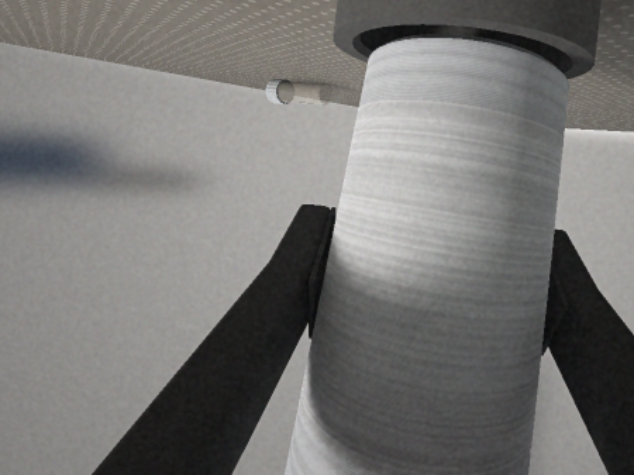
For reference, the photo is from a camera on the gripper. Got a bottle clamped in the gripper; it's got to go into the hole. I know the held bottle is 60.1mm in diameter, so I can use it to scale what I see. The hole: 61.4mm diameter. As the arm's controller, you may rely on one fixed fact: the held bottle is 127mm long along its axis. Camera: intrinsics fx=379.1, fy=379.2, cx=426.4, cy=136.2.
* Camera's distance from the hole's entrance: 11.9 cm
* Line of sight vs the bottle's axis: 70°
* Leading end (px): (466, 76)
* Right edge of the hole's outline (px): (560, 70)
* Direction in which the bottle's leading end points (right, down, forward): [0.16, -0.97, 0.17]
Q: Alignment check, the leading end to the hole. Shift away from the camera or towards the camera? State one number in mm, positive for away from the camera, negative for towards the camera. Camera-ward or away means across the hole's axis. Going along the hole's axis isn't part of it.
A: -1
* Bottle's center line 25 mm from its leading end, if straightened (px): (457, 156)
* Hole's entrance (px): (459, 60)
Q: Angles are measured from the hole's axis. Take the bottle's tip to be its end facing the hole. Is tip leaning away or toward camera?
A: away
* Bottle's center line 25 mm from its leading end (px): (454, 155)
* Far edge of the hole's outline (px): (458, 78)
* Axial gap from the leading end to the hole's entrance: 5 mm
